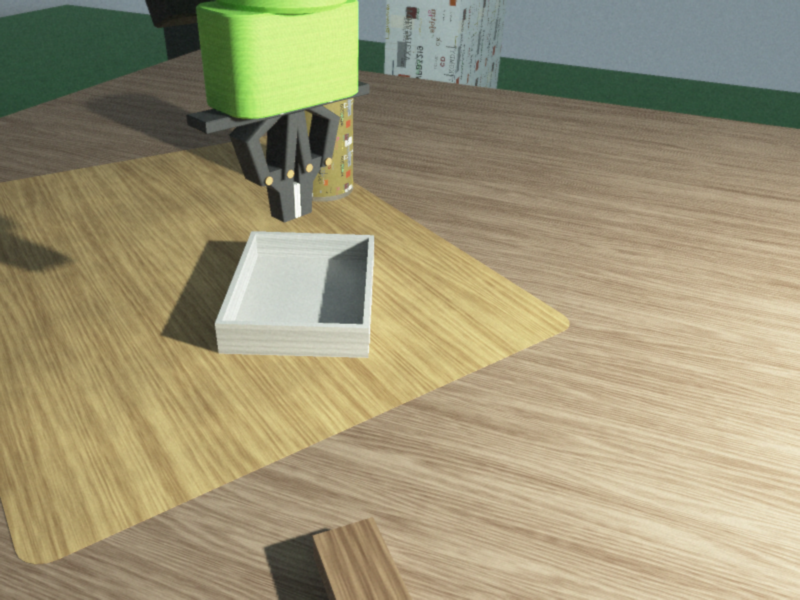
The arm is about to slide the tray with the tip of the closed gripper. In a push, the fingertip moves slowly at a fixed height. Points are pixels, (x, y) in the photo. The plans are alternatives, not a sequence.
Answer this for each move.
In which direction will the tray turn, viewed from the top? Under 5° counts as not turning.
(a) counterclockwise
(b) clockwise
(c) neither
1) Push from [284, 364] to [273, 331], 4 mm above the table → b
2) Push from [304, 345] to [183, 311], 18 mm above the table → b
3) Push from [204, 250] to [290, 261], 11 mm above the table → b
